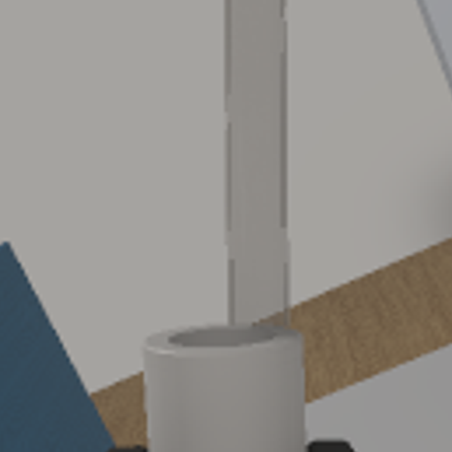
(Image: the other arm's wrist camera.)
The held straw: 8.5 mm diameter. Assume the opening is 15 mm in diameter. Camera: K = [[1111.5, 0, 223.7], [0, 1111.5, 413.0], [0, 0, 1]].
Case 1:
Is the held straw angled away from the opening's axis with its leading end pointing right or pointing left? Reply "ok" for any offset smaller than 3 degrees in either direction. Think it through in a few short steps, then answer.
Leading end at (258, 325)
30 mm back along its center line: (256, 106)
If it were straight, that would be at (249, 103)
The difference has a component of 6.7 px right
At about 7.4 px/mm, that's 6.7 / 7.4 = 0.9 mm
Its back end leans asin(0.9 / 30) = 2° that way, so its leading end points left
Answer: ok
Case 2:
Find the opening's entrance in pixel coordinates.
(222, 336)
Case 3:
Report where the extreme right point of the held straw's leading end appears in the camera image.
(288, 325)
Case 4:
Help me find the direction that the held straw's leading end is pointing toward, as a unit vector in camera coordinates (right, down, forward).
[0.01, 1.00, 0.10]
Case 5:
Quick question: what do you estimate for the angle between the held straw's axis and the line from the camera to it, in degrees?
89 degrees
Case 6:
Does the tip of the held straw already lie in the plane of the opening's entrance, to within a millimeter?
yes
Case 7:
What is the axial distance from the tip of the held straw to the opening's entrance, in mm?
0.8 mm
